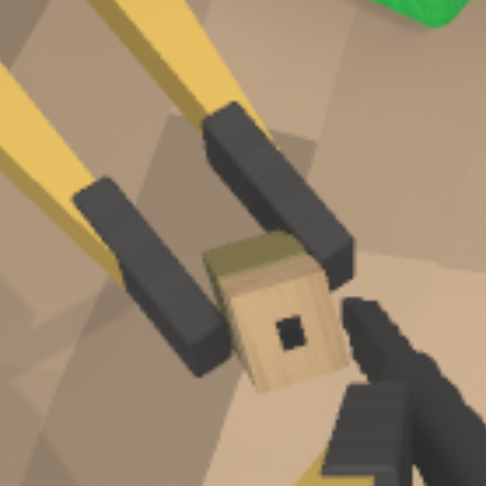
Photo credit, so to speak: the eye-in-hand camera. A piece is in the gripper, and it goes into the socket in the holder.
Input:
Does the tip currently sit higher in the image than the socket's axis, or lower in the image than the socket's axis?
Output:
Higher

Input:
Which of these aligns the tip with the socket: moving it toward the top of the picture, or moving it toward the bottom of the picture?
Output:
Down

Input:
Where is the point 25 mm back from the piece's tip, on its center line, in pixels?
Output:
(389, 363)

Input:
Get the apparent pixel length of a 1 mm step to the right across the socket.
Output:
7.2

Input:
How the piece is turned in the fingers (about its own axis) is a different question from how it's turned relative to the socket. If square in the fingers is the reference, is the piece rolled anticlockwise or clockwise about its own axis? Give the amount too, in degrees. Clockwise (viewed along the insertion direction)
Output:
Hard to tell from this view: somewhere between 18° clockwise and 12° anticlockwise. A closer look or another angle would help.

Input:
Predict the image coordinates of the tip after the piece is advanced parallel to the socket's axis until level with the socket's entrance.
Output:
(350, 309)

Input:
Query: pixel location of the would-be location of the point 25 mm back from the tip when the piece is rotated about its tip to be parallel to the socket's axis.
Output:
(396, 361)

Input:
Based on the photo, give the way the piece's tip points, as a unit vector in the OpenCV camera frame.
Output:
[-0.31, -0.33, 0.89]

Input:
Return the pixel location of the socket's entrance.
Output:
(291, 333)

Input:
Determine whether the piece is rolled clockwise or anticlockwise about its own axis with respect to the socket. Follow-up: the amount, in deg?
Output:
Hard to tell from this view: probably between 33° clockwise and 3° clockwise. I'd look again from closer, or from another side.

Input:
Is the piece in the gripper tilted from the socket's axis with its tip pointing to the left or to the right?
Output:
Right

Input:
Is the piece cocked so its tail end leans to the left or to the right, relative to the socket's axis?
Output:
Left

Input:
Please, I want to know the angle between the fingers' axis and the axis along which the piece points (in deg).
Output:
15

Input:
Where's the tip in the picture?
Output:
(351, 310)

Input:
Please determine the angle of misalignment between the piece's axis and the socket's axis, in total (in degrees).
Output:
2
